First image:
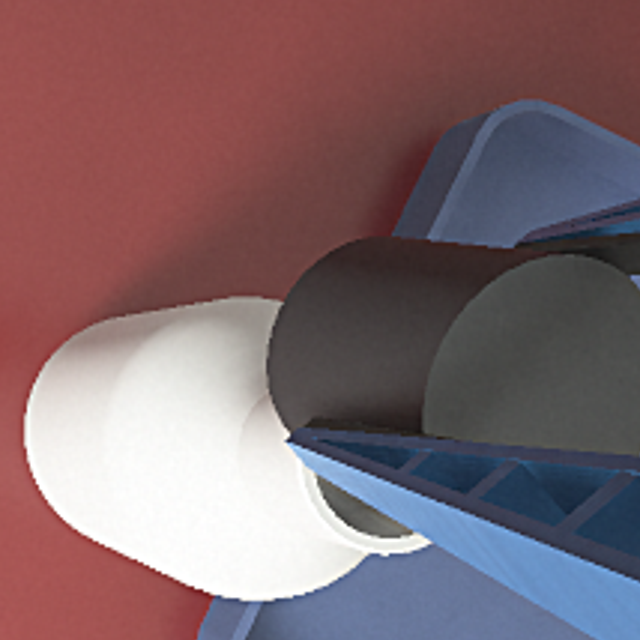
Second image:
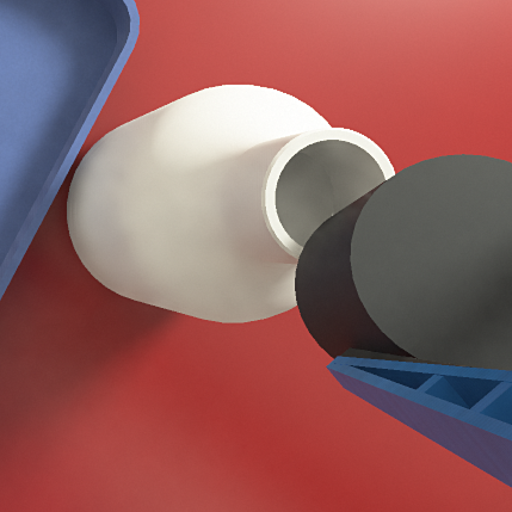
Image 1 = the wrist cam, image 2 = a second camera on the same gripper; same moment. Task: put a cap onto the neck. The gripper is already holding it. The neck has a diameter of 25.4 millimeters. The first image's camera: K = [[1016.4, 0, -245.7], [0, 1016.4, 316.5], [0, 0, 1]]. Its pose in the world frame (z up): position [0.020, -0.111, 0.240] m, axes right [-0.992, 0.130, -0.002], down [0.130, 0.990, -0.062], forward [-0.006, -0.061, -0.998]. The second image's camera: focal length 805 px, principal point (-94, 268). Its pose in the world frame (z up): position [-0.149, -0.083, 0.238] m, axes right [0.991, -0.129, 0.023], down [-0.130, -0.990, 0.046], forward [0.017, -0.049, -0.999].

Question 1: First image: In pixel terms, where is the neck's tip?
(386, 465)

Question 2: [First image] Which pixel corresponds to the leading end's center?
(369, 351)

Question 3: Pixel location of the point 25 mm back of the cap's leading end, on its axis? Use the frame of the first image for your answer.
(537, 393)

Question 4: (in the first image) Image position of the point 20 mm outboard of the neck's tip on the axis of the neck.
(486, 479)

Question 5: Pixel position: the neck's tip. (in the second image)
(331, 197)

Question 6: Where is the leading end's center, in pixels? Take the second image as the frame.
(391, 289)

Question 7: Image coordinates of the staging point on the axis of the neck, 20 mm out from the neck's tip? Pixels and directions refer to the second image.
(401, 191)

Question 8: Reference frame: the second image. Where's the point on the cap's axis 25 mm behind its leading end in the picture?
(466, 263)

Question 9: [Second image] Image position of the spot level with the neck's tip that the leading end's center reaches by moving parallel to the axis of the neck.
(365, 286)

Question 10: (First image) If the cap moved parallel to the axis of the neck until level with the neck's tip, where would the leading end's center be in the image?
(336, 352)

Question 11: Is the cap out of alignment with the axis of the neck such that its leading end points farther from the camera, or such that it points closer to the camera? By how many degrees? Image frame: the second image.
Farther, 11°

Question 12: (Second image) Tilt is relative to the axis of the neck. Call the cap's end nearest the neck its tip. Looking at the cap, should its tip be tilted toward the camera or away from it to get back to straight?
toward

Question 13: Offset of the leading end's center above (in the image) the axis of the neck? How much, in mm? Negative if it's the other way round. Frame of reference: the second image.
-16.1

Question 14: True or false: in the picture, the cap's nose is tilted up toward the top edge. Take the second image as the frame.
False

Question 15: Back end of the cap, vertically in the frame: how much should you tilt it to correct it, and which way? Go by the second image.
12°, down

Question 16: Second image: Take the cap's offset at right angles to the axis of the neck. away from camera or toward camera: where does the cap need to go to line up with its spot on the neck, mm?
toward camera, 7.0 mm

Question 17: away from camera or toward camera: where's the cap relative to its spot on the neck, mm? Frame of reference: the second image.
away from camera, 7.0 mm
